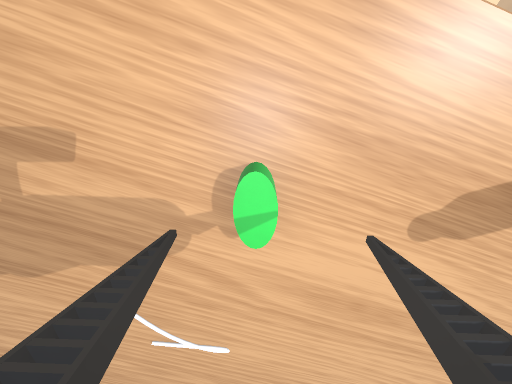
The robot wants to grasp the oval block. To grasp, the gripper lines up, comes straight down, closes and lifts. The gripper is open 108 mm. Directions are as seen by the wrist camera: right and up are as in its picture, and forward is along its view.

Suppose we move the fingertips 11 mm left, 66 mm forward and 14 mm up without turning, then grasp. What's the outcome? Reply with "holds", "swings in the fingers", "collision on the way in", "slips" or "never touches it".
holds
